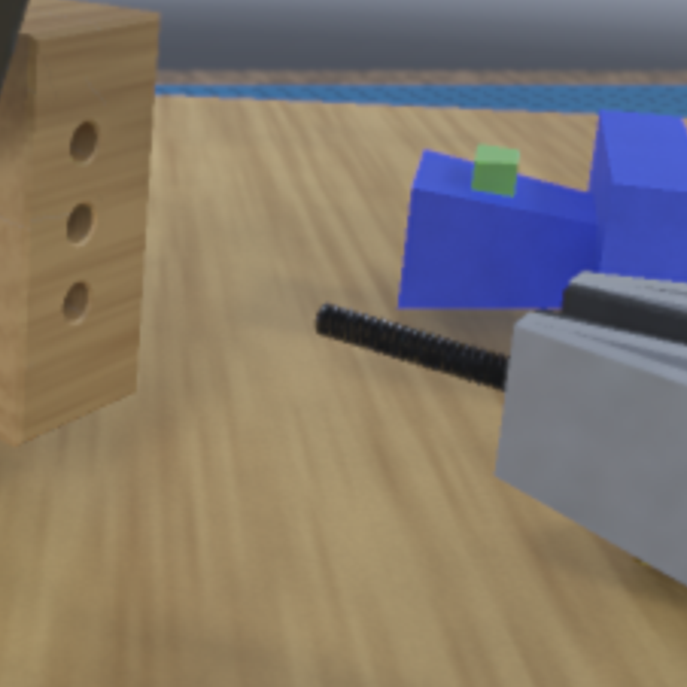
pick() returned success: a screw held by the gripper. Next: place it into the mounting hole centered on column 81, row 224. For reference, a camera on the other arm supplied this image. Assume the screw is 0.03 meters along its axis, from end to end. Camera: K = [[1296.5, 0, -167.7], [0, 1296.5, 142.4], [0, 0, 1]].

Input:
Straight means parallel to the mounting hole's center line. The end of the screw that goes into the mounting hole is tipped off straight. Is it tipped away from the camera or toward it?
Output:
toward

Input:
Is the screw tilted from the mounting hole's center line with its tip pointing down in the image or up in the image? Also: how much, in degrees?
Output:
Down, 1 degree

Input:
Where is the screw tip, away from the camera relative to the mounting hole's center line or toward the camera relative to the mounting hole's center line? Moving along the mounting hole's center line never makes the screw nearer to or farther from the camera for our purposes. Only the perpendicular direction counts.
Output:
Away

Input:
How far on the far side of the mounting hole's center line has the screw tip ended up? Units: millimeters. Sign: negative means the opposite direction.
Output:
3.4
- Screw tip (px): [322, 318]
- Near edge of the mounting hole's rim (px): [69, 220]
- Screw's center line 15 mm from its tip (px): [457, 359]
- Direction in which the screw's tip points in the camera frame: [-0.68, -0.19, 0.71]
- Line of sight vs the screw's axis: 67 degrees

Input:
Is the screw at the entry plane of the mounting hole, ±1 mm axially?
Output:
No
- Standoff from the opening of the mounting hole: 33.2 mm
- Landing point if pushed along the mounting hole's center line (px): [92, 243]
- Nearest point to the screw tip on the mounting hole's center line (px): [313, 296]
